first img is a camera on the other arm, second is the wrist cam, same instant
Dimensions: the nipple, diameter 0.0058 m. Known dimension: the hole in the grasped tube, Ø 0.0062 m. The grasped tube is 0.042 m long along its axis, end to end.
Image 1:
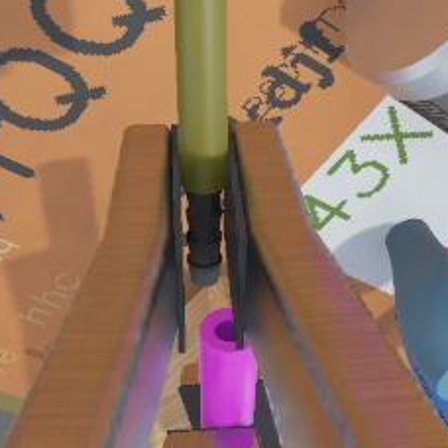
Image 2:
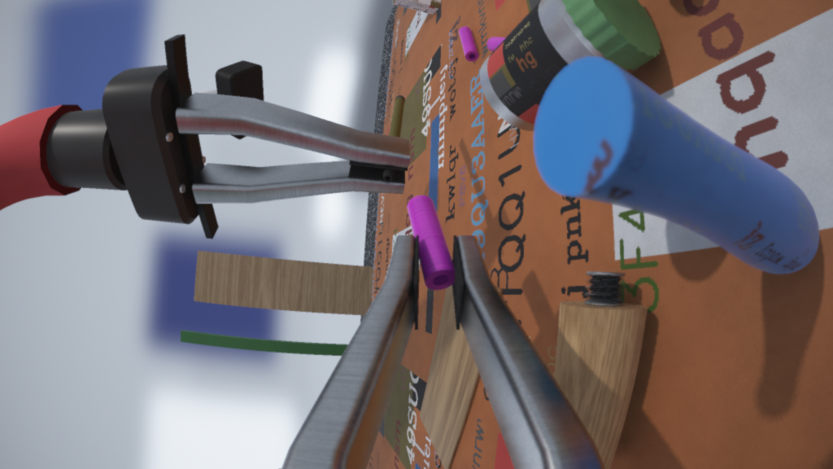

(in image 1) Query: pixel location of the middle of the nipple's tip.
(204, 278)
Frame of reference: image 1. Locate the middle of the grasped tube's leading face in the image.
(229, 329)
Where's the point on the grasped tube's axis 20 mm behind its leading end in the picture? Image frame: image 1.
(227, 387)
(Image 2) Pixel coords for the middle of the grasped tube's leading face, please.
(420, 205)
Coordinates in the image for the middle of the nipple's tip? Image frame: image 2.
(387, 178)
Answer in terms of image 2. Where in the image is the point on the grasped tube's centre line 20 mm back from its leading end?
(429, 236)
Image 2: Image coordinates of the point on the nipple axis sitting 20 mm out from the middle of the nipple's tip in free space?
(384, 203)
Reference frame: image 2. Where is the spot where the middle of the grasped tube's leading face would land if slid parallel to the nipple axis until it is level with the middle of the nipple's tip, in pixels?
(420, 174)
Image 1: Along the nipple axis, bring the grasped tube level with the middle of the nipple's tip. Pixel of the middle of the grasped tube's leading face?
(230, 224)
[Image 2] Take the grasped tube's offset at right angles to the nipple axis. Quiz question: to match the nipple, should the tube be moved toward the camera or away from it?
Away from it
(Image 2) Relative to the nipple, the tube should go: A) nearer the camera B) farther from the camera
B
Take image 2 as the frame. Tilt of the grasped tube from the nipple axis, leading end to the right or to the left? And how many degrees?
11° left
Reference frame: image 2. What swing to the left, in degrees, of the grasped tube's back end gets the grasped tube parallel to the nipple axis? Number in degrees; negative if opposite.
11
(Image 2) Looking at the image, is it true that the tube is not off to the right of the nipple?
No
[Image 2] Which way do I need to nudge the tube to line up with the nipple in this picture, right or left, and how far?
Left, 16.2 mm
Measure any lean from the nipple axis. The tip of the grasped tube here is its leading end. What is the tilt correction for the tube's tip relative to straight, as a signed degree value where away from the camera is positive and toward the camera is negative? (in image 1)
+11°
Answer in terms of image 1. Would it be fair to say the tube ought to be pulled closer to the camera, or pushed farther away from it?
pulled
